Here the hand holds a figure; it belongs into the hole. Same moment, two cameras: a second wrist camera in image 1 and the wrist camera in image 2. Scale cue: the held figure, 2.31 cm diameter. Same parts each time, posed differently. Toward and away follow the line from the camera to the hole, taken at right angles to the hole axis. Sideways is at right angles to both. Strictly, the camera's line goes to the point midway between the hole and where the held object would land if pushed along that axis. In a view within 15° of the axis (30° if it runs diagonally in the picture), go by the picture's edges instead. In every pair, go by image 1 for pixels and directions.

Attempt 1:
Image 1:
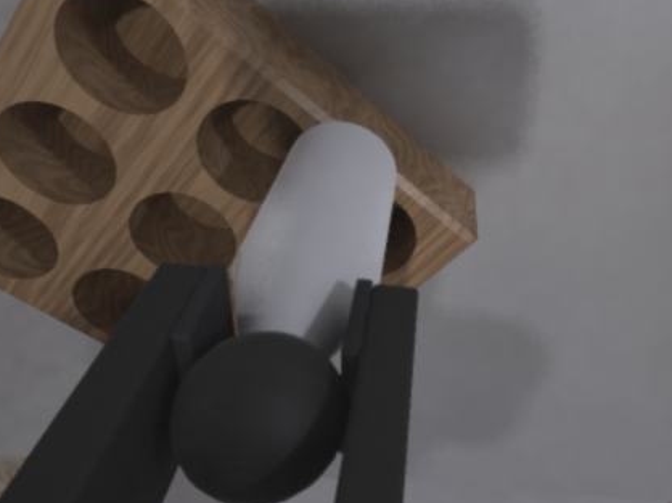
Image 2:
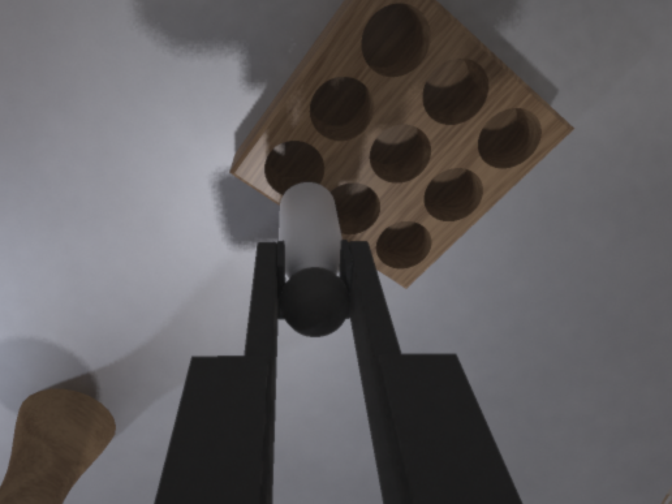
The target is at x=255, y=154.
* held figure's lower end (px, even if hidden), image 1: x=343, y=170
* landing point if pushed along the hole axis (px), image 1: x=343, y=170
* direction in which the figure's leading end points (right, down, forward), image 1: [0.00, -0.57, 0.82]

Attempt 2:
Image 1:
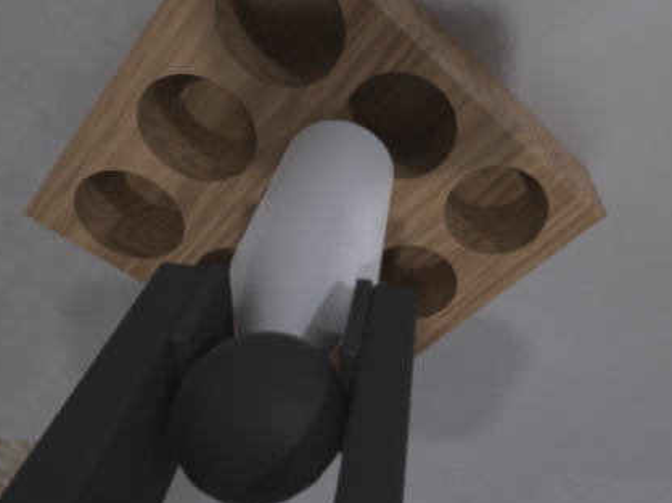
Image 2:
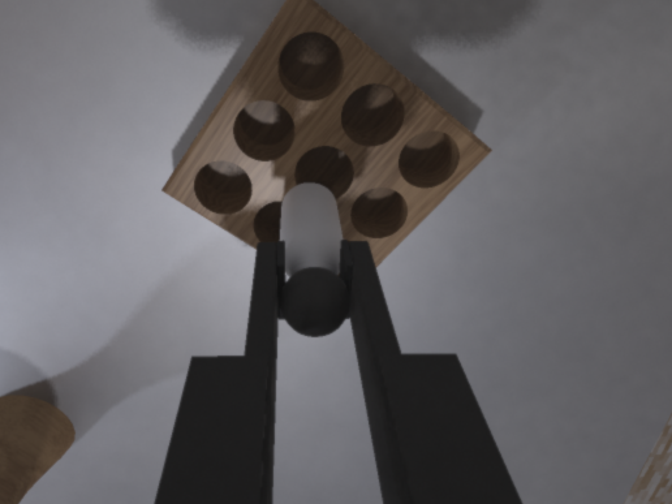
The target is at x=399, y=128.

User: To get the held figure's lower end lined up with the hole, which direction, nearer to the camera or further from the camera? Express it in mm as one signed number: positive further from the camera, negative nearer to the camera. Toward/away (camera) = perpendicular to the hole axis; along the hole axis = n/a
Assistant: -11.8
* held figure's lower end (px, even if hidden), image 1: x=339, y=169
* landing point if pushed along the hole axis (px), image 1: x=341, y=164
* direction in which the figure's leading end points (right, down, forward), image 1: [-0.01, -0.58, 0.82]

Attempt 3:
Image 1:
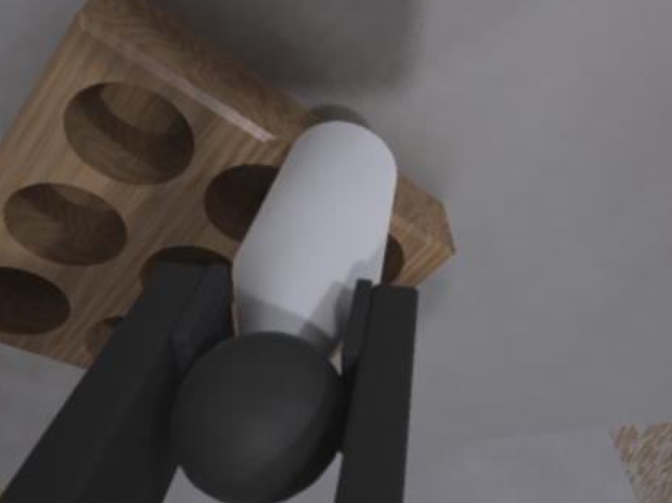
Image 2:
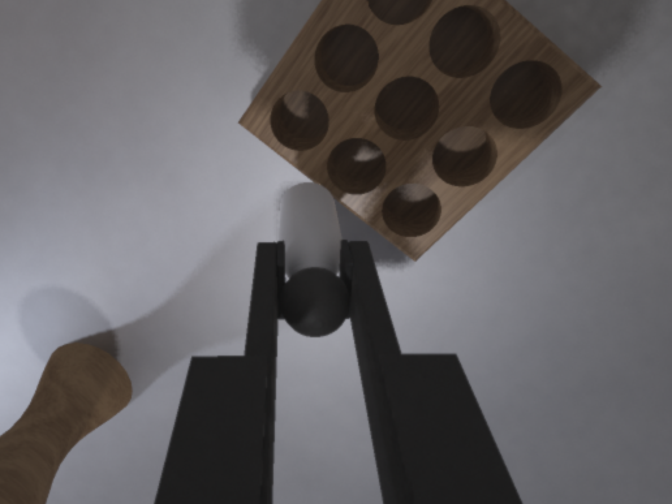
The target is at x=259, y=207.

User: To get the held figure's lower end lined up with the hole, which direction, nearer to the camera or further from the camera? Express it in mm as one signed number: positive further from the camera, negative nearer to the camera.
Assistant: 17.3
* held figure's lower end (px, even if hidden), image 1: x=343, y=170
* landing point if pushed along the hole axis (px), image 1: x=342, y=151
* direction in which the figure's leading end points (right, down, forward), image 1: [0.00, -0.57, 0.82]
